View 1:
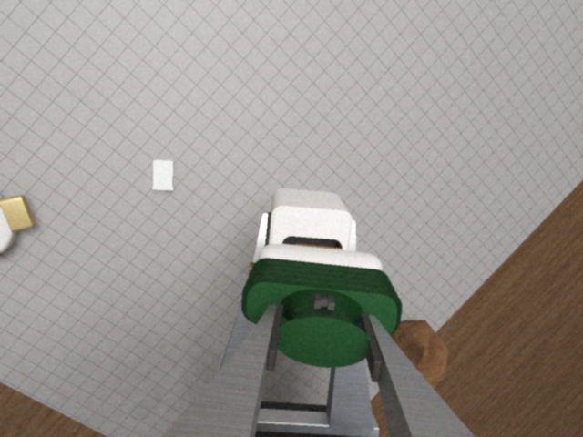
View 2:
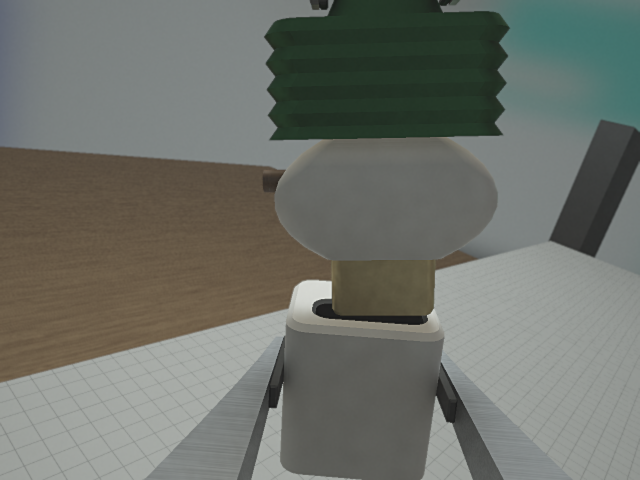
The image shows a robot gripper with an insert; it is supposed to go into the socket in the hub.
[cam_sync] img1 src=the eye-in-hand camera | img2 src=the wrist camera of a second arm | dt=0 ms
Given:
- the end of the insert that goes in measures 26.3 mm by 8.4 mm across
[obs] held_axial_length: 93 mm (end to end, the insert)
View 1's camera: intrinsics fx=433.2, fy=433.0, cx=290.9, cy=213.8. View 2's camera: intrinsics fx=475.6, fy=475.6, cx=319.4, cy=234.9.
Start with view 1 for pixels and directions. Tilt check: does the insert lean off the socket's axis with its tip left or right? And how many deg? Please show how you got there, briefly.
Tip at [318, 253]
50 mm back along its center line: [320, 289]
If it were straight, that would be at [329, 298]
The difference has a component of 7.2 px left
At about 2.58 px/mm, that's 7.2 / 2.58 = 2.8 mm
Its rear end leans asin(2.8 / 50) = 3° that way, so its tip points right
Final answer: 3° right
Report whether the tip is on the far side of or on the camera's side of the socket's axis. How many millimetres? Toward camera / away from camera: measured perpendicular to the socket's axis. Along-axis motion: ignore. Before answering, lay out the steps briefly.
View 1: tip at [318, 253], socket at [311, 249]
View 2: tip at [382, 309], socket at [369, 311]
Let g be the gap along the axis, d the offset away from view 1's camera, and s the offset to the right in view 1
s ≈ 2.5 mm
In view 1 it looks 2.7 mm out along the axis: 0.35 g + 0.94 d - 0.02 s = 2.7
In view 2 it looks 0.7 mm out along the axis: 0.91 g - 0.38 d + 0.17 s = 0.7
Solving: g = 1.3 mm, d = 2.4 mm
Final answer: 2.4 mm to the far side
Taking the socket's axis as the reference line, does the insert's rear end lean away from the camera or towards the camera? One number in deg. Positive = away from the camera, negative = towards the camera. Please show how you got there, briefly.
Tip at [318, 253]
50 mm back along its center line: [320, 289]
If it were straight, that would be at [329, 298]
The difference has a component of 11.0 px towards the camera
At about 2.36 px/mm, that's 11.0 / 2.36 = 4.7 mm
Its rear end leans asin(4.7 / 50) = 5° that way, so its tip points away from the camera
Final answer: -5
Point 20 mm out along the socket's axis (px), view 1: [315, 264]
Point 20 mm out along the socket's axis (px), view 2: [376, 239]
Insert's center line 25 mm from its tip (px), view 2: [382, 215]
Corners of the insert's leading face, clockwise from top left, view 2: [334, 304], [427, 304], [433, 315], [334, 315]
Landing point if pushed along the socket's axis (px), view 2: [381, 314]
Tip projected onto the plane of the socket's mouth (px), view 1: [317, 252]
